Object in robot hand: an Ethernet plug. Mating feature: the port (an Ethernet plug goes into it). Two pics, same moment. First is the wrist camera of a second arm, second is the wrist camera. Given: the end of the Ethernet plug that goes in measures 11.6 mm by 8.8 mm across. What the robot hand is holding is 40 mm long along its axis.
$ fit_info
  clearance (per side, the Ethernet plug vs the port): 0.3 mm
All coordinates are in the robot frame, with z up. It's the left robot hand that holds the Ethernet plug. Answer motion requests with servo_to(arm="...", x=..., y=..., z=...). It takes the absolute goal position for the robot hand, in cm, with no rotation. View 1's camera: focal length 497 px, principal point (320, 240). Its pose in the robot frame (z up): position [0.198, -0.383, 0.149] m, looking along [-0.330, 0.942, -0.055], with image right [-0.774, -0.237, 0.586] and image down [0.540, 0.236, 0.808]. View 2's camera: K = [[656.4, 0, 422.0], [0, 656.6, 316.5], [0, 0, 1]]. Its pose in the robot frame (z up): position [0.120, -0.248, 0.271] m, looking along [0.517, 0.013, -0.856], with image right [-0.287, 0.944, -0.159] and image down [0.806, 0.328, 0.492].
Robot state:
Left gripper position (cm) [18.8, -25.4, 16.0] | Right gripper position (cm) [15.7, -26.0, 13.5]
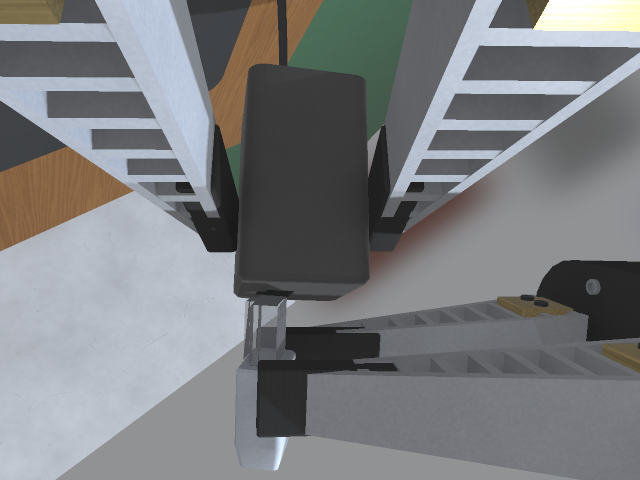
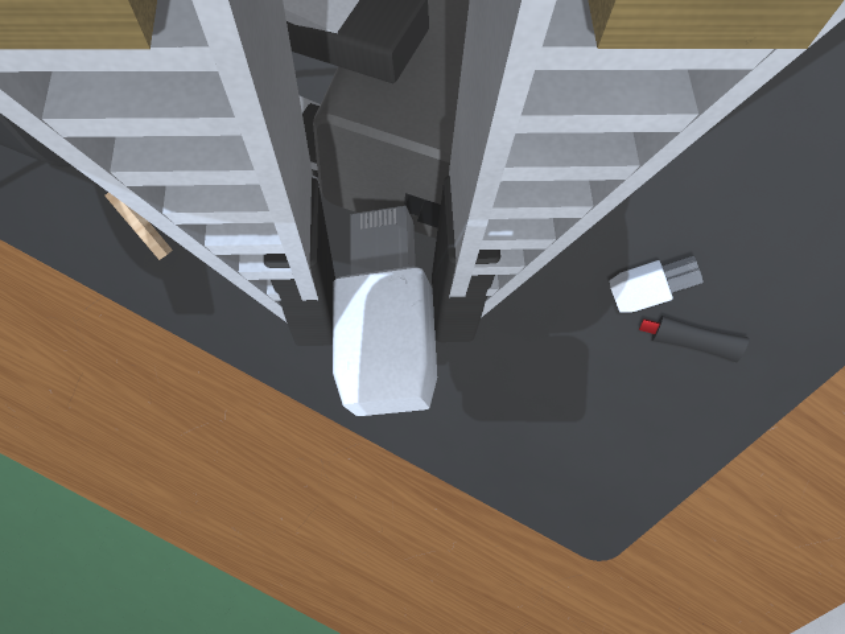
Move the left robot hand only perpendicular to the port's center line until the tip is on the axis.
servo_to(arm="left", x=18.5, y=-24.5, z=16.2)
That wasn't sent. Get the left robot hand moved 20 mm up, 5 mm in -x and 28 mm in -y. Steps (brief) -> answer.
Now at [18.8, -25.4, 16.0]
Move by [-0.5, -2.8, 2.0]
x: 18.8 - 0.5 = 18.3
y: -25.4 - 2.8 = -28.2
z: 16.0 + 2.0 = 18.0
Final answer: servo_to(arm="left", x=18.3, y=-28.2, z=18.0)
